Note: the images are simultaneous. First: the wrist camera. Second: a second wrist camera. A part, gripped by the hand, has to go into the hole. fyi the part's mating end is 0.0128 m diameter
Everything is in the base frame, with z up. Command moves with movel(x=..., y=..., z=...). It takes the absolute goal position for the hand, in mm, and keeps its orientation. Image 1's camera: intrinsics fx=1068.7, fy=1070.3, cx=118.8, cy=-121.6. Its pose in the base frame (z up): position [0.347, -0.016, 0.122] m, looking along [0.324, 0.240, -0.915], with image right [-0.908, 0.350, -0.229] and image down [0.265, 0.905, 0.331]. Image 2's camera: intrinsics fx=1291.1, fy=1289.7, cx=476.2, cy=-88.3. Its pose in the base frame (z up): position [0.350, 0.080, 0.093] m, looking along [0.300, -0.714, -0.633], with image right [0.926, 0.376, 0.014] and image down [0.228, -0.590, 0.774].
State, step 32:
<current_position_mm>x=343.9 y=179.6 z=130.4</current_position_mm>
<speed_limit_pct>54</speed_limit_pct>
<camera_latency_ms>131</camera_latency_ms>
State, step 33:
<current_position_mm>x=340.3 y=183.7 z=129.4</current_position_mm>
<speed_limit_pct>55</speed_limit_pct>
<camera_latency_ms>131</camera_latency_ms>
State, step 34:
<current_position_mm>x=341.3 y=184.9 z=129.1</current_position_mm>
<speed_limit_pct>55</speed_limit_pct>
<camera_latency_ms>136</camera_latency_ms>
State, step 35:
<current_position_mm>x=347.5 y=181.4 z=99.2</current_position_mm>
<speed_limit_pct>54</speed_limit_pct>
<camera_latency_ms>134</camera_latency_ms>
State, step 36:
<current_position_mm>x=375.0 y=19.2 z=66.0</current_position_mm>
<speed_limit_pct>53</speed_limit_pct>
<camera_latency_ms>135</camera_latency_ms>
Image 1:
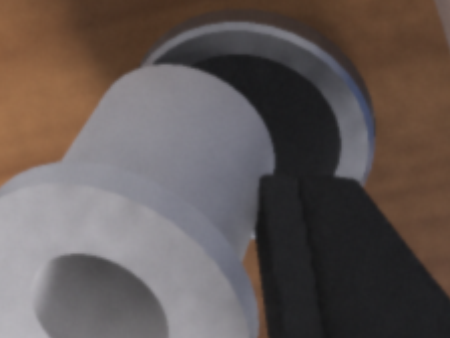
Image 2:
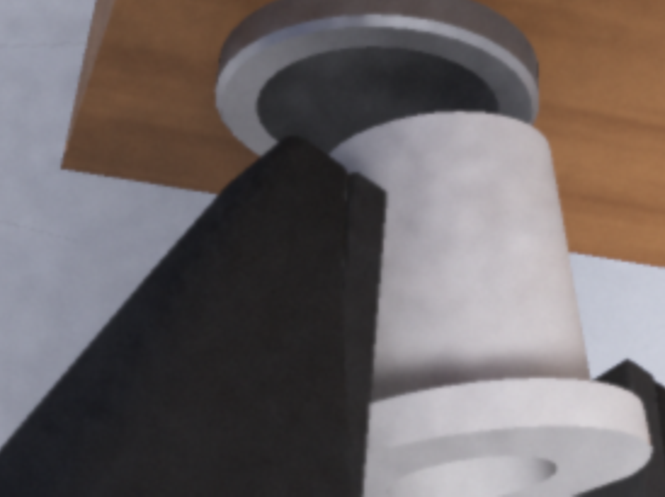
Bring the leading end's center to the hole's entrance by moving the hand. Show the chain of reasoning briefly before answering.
Now at x=375.0 y=19.2 z=66.0
Move by x=-3.8 y=1.4 z=-1.9
x: 375.0 - 3.8 = 371.2
y: 19.2 + 1.4 = 20.6
z: 66.0 - 1.9 = 64.1
Answer: movel(x=371.2, y=20.6, z=64.1)
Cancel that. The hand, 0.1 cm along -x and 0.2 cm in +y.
movel(x=374.0, y=21.2, z=66.0)
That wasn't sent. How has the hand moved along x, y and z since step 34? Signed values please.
x=33.7 y=-165.7 z=-63.1
